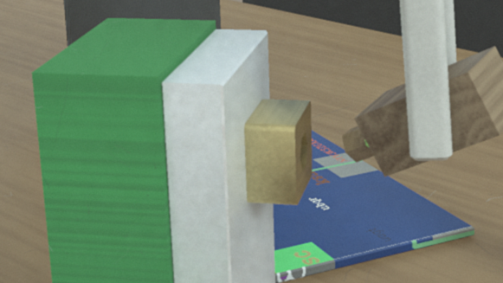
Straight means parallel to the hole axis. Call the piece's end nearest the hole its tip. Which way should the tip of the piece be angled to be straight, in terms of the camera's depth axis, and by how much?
Toward the camera, 27°
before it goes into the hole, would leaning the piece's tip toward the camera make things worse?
no
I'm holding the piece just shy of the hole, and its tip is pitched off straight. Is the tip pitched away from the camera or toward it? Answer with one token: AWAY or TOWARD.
AWAY
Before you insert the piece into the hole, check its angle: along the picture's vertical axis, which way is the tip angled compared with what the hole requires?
Down
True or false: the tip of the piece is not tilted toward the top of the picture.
True
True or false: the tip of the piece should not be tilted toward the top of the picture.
False
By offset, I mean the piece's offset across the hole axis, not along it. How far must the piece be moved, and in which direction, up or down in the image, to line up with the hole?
2.1 mm down
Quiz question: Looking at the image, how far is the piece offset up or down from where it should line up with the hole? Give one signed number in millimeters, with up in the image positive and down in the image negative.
+2.1 mm
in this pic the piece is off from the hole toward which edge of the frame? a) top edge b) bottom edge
a
